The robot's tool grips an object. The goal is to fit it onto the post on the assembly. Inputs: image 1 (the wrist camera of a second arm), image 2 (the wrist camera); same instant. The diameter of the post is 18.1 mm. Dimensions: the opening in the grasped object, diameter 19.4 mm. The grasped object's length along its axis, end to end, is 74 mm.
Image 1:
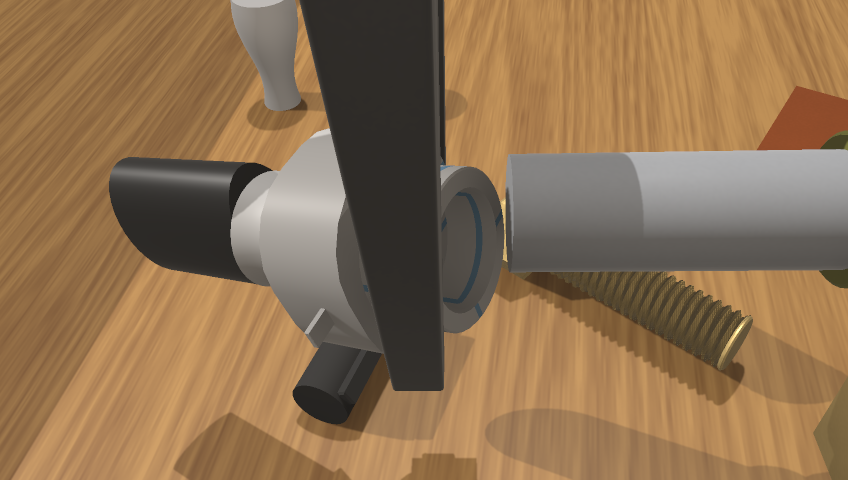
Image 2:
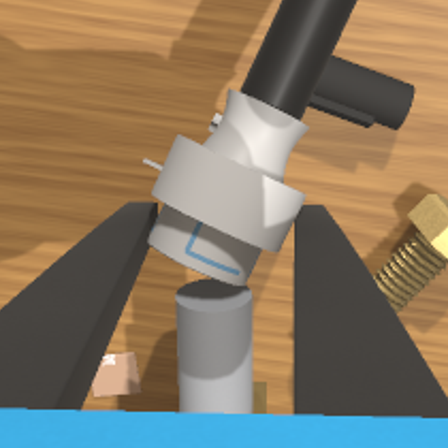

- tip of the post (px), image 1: [509, 213]
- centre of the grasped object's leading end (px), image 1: [467, 250]
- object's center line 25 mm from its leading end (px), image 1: [340, 236]
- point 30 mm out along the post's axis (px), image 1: [315, 215]
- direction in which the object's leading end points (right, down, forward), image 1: [0.84, 0.09, -0.53]
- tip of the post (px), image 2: [213, 294]
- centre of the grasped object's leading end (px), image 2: [196, 263]
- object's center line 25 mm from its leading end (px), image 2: [241, 167]
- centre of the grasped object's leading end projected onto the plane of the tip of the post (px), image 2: [196, 287]
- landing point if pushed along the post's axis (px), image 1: [509, 250]

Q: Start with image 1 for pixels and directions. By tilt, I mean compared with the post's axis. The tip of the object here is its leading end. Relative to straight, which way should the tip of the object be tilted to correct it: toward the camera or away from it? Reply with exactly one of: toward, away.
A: away

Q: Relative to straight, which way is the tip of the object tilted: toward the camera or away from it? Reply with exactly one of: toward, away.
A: toward

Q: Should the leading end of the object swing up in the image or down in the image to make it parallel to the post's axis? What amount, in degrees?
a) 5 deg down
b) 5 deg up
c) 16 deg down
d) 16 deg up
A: b

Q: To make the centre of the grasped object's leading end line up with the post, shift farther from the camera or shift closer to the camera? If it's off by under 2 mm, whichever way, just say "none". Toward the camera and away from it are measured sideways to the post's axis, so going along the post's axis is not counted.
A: none

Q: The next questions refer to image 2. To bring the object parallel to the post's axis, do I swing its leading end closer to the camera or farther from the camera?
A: farther
